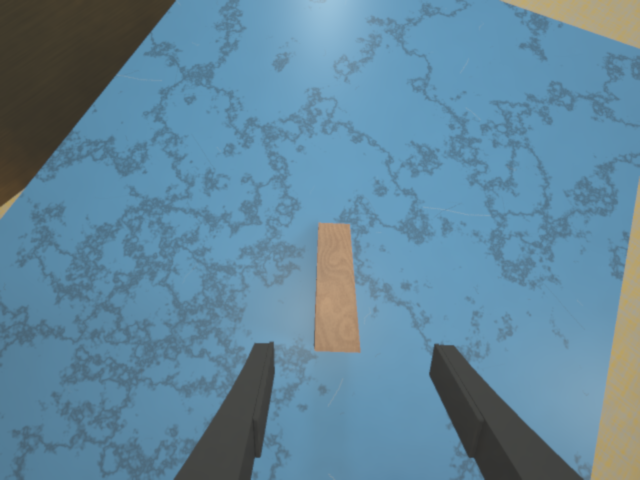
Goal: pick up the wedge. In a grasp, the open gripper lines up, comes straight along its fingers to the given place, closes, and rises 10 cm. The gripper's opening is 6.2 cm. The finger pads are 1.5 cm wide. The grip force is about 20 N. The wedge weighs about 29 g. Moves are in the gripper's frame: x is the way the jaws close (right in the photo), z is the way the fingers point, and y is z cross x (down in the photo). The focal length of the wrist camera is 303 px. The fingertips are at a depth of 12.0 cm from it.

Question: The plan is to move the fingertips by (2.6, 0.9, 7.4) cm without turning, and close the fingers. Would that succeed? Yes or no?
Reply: No

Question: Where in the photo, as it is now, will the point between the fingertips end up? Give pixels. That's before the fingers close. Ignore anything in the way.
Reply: (378, 289)

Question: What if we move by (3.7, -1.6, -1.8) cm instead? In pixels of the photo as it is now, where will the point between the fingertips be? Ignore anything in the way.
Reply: (476, 358)

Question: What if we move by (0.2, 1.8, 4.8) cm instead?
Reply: (344, 325)

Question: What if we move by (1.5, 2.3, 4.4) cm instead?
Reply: (368, 336)

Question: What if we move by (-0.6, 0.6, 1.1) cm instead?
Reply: (335, 351)

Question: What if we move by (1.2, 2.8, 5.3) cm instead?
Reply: (359, 335)

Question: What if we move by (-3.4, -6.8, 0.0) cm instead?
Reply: (259, 183)

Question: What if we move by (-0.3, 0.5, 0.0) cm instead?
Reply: (344, 369)
